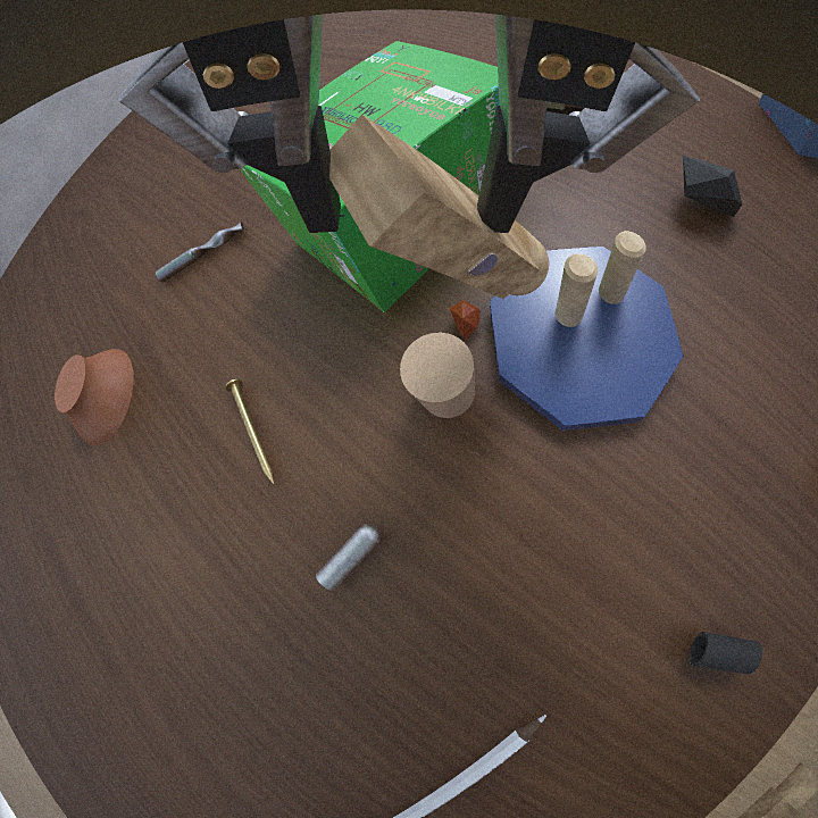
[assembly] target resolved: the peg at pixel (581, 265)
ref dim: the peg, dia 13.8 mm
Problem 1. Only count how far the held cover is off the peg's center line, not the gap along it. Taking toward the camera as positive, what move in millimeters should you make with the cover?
-9.0 mm
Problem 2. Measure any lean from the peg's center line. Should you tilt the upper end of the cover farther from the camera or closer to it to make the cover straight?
farther
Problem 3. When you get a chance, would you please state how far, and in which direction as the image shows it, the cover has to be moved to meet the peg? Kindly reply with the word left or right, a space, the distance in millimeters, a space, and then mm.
right 24.1 mm
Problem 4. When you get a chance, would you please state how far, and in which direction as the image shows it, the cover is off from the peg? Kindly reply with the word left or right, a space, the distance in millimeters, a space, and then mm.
left 24.1 mm
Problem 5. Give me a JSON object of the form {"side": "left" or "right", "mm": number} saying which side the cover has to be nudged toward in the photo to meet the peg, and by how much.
{"side": "right", "mm": 24.1}
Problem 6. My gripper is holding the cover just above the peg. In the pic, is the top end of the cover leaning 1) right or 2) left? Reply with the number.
2
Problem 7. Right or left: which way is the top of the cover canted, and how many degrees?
Left, 19 degrees
